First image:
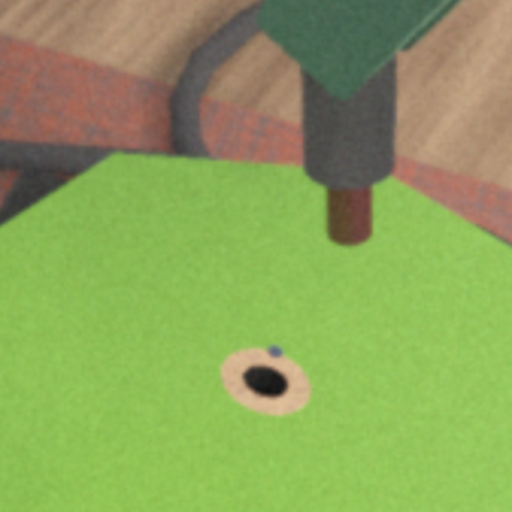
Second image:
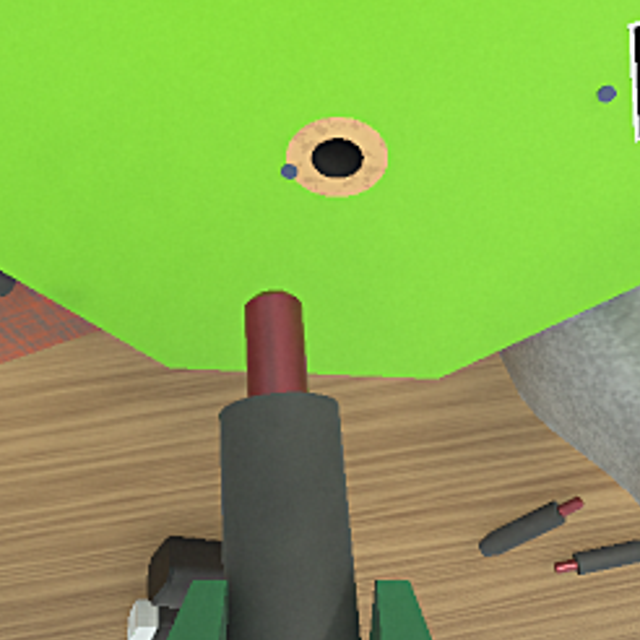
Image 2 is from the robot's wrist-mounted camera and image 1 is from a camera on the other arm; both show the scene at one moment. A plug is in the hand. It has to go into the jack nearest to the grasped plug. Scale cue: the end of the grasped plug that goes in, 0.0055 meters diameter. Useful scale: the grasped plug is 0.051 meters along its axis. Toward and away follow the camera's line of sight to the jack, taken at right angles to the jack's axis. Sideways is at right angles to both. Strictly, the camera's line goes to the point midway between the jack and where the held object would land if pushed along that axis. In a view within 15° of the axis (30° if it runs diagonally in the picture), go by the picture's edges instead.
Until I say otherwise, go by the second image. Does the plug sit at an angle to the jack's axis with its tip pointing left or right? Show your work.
Tip at [272, 298]
20 mm back along its center line: [285, 514]
If it were straight, that would be at [260, 493]
The difference has a component of 24.4 px right
At about 12.38 px/mm, that's 24.4 / 12.38 = 2.0 mm
Its back end leans asin(2.0 / 20) = 6° that way, so its tip points left
Answer: left
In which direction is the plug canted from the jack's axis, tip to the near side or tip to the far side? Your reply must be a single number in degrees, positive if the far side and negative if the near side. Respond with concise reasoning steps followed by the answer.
If it were straight, the plug would be seen about 50° from end-on
It's seen about 66° from end-on
Its back end leans 66 - 50 = 16° to the far side, so its tip points to the near side
Answer: -16
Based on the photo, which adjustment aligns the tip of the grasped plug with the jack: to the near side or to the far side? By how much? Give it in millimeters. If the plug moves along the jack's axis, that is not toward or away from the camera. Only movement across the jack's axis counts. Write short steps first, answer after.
The second image: tip at [272, 298], jack at [337, 158]
The first image: tip at [349, 237], jack at [265, 381]
Let g be the gap along the axis, d the offset away from the second image's camera, and s the offset to the right in the second image
s ≈ -6.3 mm
In the second image it looks 13.2 mm out along the axis: 0.64 g + 0.77 d + 0.04 s = 13.2
In the first image it looks 3.2 mm across the axis (right is positive): -0.95 d - 0.31 s = 3.2
Solving: g = 22.6 mm, d = -1.3 mm
Answer: far side, 1.3 mm
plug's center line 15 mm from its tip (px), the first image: [348, 136]
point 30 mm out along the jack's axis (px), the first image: [331, 210]
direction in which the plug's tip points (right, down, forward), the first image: [0.19, 0.78, 0.60]
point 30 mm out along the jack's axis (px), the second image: [339, 371]
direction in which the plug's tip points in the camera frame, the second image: [-0.11, -0.89, 0.44]
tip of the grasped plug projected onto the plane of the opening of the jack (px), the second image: [282, 148]
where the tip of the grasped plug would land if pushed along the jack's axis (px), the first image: [298, 363]
